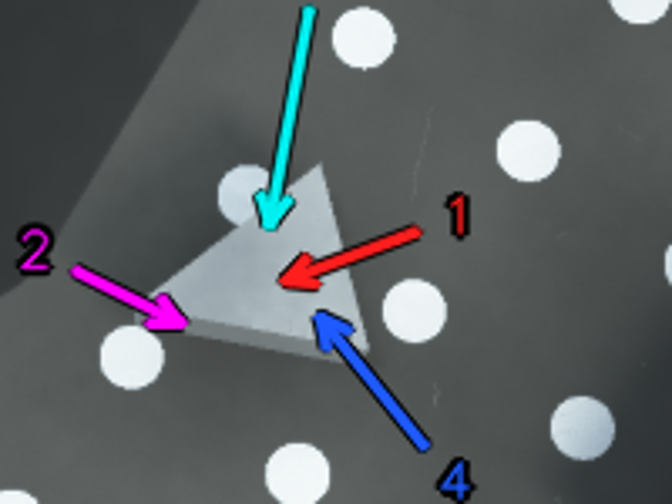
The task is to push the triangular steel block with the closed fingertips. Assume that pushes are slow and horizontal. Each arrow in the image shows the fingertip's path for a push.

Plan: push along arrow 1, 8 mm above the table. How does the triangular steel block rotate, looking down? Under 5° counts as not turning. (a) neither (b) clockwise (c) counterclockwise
a
